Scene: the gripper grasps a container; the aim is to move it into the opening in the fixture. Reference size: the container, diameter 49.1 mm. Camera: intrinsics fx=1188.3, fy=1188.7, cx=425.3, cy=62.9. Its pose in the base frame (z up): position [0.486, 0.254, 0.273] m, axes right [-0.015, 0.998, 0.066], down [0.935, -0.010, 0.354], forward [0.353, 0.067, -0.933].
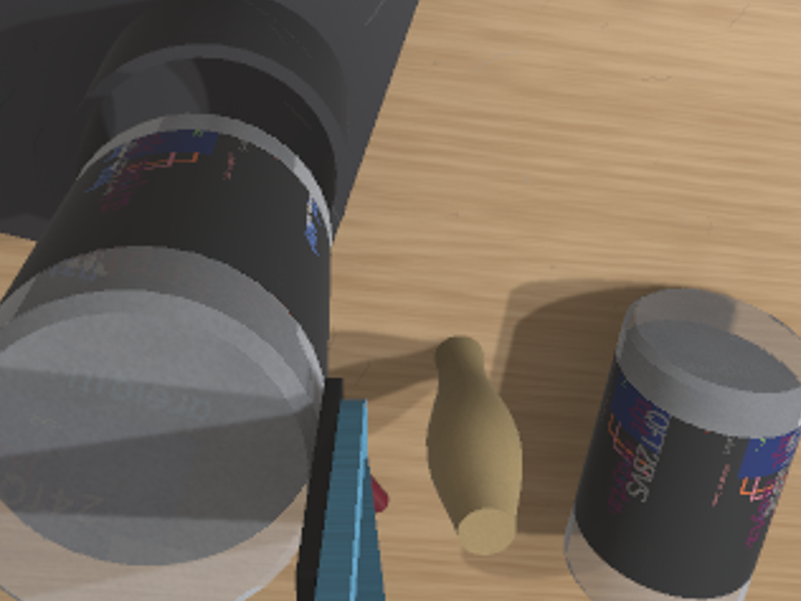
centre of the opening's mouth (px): x=207, y=178
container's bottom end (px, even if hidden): x=199, y=236
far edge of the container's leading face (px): x=174, y=343
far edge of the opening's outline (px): x=182, y=287
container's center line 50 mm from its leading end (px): x=158, y=373
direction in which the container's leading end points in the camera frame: [-0.06, -0.26, 0.96]
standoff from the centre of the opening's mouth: 17.8 mm
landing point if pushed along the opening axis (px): x=209, y=192
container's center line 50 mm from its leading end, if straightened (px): x=161, y=403

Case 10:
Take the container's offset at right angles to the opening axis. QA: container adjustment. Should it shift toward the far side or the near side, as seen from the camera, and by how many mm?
Near side, 3.0 mm

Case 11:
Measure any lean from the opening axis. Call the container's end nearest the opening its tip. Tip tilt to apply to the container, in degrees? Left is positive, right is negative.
+2°

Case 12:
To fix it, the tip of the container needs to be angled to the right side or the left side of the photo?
It needs to be angled to the left side.

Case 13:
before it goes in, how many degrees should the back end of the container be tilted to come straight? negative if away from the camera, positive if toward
-5°

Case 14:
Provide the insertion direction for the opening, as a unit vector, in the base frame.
[0.00, 0.00, -1.00]
